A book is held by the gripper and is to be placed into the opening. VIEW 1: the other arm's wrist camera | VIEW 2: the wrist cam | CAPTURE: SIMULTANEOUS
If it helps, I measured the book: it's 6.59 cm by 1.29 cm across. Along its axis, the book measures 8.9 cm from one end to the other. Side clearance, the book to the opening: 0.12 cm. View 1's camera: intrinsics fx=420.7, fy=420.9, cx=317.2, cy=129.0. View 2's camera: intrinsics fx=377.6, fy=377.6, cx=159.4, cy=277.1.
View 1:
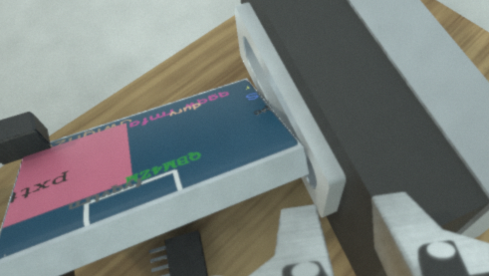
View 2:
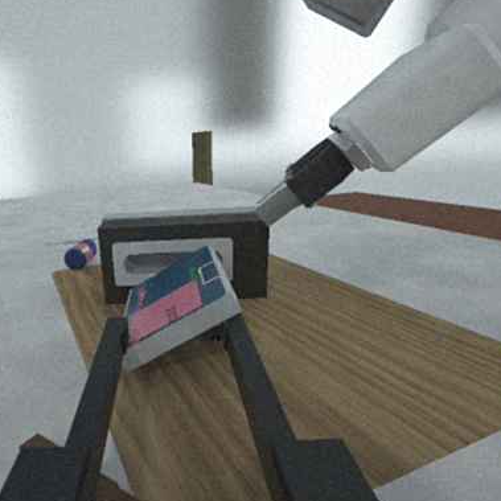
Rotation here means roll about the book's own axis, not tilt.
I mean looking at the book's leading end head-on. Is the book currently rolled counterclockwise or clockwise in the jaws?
clockwise

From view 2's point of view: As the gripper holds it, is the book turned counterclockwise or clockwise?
counterclockwise

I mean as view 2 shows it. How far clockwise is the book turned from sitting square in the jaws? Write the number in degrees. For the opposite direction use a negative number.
-28.9

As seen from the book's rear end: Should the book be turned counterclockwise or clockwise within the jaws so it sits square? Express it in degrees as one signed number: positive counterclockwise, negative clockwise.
-28.9
